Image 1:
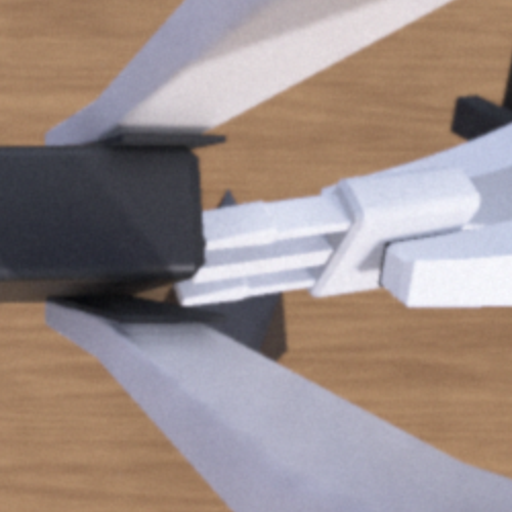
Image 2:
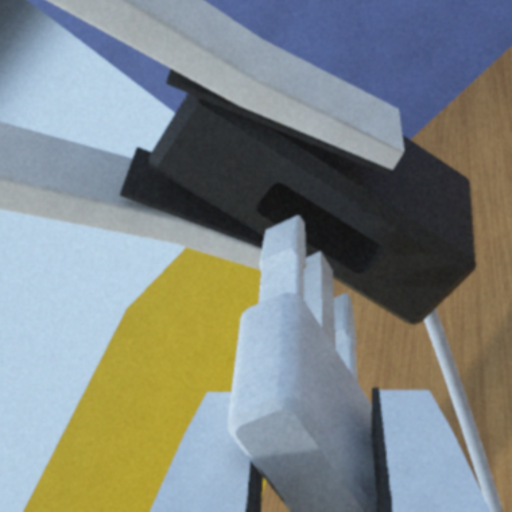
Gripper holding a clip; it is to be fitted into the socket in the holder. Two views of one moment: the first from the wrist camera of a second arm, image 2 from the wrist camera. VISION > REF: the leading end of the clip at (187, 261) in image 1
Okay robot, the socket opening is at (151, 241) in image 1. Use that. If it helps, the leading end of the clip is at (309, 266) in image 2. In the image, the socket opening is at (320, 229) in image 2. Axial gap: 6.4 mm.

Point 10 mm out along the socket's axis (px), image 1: (209, 240)
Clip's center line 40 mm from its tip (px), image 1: (402, 230)
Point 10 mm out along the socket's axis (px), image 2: (313, 263)
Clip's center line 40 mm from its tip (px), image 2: (309, 439)
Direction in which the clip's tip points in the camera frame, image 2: [0.00, -0.46, 0.89]
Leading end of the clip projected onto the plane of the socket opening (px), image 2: (314, 245)
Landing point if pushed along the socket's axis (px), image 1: (151, 261)
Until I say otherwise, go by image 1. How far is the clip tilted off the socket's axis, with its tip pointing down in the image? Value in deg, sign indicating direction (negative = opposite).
7
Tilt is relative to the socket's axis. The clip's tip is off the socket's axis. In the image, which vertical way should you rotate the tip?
Up
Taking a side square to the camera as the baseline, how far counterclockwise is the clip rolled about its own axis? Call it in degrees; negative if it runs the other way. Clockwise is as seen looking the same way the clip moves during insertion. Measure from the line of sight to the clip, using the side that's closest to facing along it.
-32
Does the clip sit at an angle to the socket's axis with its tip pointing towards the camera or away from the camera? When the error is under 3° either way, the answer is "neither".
Towards
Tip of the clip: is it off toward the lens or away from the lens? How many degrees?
Toward the lens, 5°
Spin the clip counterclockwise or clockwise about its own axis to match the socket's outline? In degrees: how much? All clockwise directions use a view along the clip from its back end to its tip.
Counterclockwise, 28°
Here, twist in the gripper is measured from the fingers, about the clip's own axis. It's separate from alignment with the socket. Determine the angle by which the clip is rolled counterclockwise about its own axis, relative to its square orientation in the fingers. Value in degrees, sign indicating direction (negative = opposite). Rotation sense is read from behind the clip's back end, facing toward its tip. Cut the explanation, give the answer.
27
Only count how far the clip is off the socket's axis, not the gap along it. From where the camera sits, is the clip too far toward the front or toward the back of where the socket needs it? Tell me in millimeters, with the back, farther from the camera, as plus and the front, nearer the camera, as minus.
+0.7 mm
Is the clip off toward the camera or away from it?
away
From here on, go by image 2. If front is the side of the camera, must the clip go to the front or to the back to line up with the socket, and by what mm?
To the front, 3.6 mm.
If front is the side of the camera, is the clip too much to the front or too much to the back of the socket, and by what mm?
Too much to the back, 3.6 mm.
